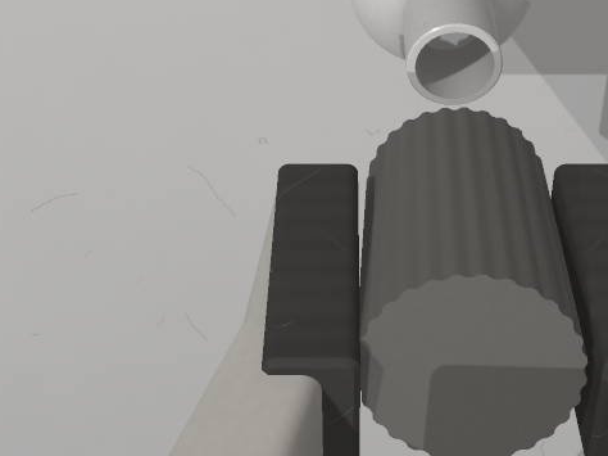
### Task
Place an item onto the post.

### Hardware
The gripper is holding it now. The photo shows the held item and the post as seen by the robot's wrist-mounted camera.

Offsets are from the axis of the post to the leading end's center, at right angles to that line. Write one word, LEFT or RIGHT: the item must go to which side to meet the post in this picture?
RIGHT
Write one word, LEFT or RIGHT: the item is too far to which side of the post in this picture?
LEFT
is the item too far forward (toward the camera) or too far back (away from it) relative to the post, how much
too far back, 3 mm
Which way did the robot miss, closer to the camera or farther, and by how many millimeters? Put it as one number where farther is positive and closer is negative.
+3 mm
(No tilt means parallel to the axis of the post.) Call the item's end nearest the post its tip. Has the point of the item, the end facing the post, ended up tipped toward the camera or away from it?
Away from it
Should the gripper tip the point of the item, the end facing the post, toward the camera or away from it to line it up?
Toward the camera
